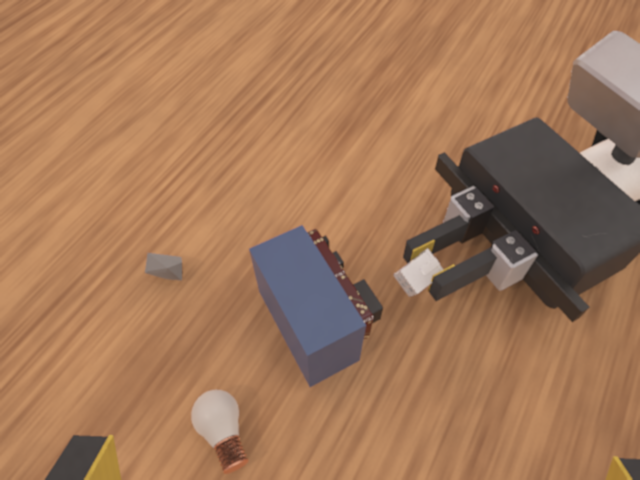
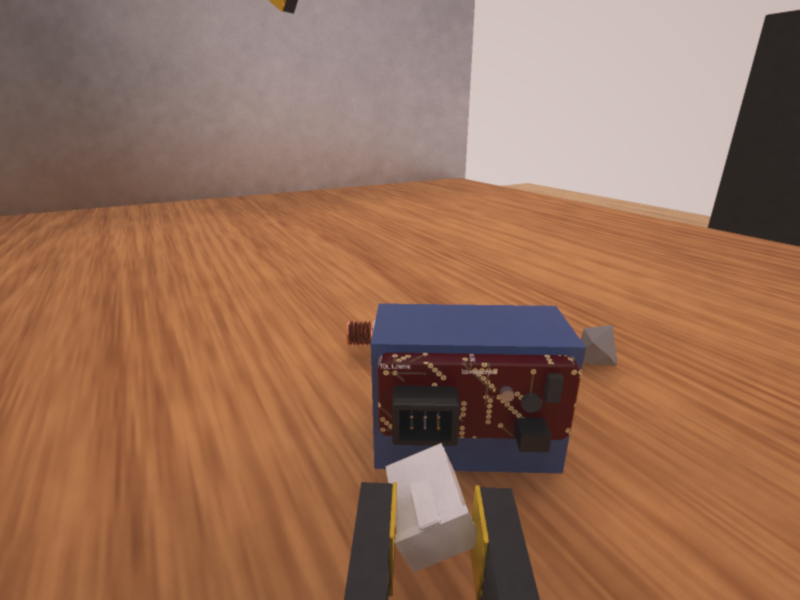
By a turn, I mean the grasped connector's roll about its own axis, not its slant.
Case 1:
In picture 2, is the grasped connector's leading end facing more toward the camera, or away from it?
away
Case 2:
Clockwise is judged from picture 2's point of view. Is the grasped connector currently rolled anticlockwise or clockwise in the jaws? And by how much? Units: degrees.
anticlockwise, 23 degrees
